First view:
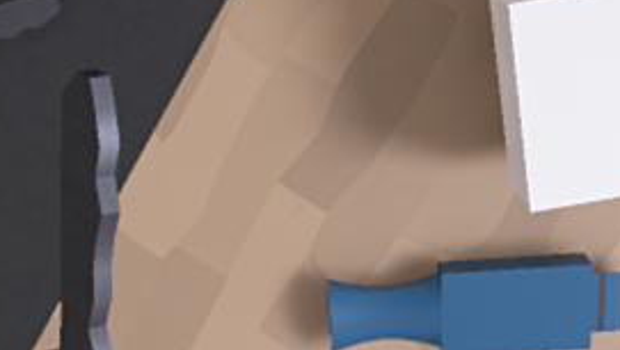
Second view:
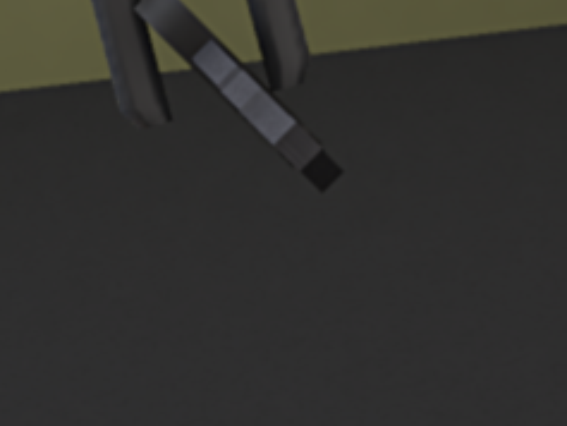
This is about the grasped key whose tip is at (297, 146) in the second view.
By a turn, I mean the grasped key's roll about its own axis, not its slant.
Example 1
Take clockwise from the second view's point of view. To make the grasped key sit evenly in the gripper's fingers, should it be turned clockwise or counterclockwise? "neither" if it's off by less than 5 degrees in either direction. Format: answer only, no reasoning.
Clockwise
